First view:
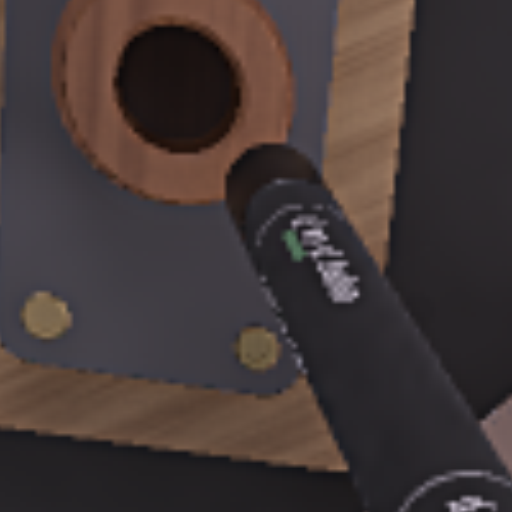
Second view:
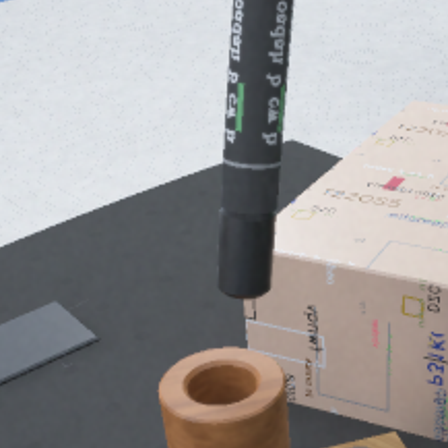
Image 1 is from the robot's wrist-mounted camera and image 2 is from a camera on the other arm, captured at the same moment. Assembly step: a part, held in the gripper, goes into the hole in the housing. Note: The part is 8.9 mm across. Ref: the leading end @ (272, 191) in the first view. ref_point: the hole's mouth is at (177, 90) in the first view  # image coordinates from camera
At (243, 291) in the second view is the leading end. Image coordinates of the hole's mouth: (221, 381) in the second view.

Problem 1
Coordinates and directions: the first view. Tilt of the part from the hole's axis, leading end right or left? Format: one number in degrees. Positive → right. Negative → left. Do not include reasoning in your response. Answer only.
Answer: -4
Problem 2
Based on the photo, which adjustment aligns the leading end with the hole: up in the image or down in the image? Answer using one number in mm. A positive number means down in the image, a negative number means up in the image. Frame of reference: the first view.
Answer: -8
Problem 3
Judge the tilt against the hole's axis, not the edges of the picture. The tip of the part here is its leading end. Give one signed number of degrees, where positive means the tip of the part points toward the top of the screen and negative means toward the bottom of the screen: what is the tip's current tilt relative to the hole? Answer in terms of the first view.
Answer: 10
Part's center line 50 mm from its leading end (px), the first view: (372, 372)
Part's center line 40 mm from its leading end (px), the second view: (260, 43)
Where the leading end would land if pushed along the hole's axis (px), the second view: (248, 345)
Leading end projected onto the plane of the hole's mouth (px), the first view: (267, 182)
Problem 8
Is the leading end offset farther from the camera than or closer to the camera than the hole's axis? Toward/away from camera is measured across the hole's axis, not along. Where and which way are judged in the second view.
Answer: Farther
